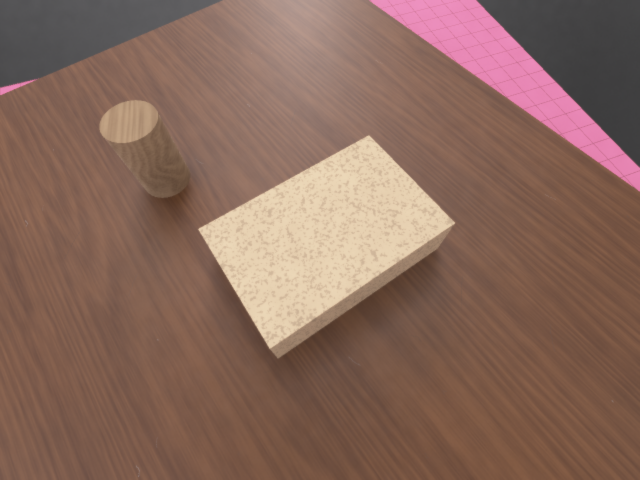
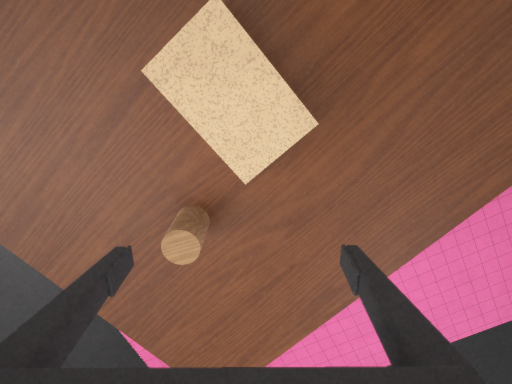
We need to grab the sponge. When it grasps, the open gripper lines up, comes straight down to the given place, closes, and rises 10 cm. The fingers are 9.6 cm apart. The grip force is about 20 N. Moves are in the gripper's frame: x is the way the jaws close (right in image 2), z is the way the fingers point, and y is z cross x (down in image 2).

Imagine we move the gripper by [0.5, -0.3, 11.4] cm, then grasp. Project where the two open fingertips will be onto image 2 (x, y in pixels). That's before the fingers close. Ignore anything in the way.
[190, 177] and [311, 176]

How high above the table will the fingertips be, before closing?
2.3 cm

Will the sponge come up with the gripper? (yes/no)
no

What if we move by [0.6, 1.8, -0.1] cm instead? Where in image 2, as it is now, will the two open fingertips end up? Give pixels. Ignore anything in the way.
[149, 288] and [349, 287]

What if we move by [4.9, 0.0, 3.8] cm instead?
[242, 220] and [410, 219]
